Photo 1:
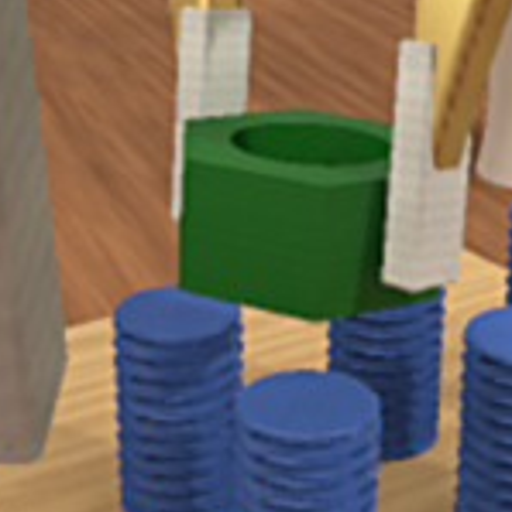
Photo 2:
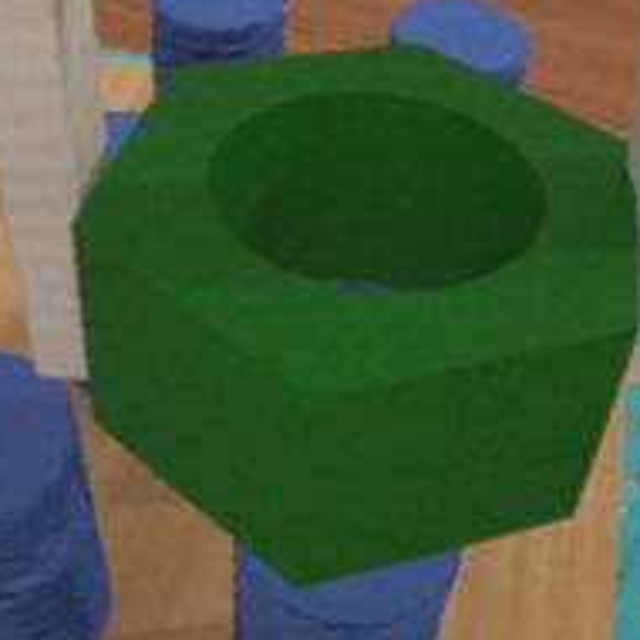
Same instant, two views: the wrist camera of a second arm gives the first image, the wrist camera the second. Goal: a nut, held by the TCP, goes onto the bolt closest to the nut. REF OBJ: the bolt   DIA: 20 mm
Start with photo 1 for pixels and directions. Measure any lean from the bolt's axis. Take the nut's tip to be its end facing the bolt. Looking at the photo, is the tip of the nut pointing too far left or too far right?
It's pointing too far left.
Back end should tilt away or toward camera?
toward
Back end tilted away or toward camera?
away
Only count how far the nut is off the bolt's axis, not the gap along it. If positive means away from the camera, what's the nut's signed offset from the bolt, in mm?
+1 mm
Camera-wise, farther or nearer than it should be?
Farther
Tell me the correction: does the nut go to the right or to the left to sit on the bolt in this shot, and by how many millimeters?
To the right, 1 millimeter
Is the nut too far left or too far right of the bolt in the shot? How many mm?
Left, 1 mm
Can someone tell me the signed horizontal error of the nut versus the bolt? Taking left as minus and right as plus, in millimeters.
-1 mm
